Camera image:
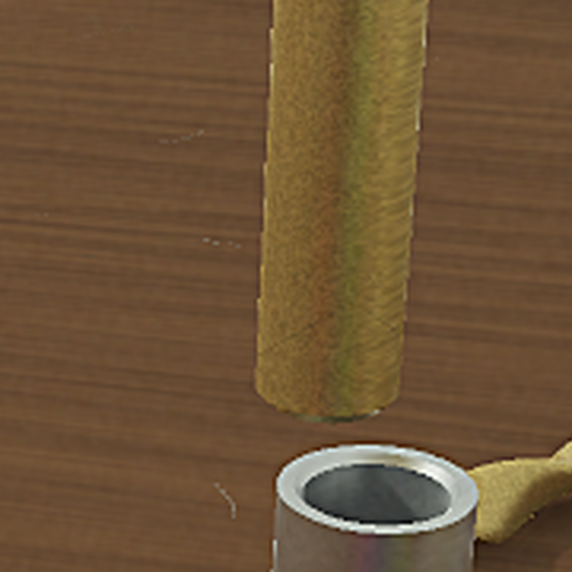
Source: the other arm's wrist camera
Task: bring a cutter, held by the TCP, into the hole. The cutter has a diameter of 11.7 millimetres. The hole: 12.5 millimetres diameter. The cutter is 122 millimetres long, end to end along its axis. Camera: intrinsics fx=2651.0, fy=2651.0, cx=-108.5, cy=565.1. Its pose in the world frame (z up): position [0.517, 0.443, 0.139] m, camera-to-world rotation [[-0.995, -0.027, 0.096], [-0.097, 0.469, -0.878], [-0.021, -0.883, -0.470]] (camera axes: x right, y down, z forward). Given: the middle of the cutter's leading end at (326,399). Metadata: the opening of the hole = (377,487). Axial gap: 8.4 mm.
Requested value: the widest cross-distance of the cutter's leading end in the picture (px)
113
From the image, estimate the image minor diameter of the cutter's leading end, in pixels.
46
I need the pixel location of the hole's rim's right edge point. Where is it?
(452,492)
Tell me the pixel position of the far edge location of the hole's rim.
(378,456)
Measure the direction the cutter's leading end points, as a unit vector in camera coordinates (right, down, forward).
[0.02, 0.88, 0.47]
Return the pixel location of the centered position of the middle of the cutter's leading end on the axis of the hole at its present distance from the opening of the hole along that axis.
(383,397)
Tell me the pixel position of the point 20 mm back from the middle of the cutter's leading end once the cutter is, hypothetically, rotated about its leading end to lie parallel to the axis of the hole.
(340,170)
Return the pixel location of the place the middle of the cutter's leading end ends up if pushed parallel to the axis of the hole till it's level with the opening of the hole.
(320,490)
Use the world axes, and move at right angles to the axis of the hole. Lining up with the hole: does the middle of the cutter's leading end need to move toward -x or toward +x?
-x
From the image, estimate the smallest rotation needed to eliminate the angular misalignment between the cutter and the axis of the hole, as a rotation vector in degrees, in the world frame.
[0, 0, 0]
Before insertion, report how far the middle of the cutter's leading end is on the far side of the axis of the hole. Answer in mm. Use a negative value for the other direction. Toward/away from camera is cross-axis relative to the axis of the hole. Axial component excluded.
-1.0
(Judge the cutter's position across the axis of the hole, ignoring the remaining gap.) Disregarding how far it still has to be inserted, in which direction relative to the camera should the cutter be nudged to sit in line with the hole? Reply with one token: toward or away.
away
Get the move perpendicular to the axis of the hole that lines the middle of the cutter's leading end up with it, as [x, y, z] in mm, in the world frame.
[-4.7, -0.7, 0.0]
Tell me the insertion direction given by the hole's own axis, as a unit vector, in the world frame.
[0.00, 0.00, -1.00]
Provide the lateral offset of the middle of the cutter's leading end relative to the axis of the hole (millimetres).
4.8
